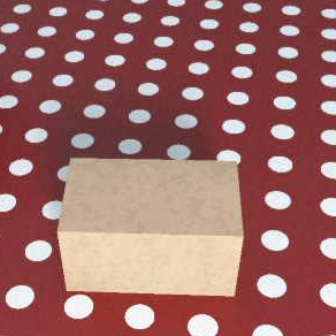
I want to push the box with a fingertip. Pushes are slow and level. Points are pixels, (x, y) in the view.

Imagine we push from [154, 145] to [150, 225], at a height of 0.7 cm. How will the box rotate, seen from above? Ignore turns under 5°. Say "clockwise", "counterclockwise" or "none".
none
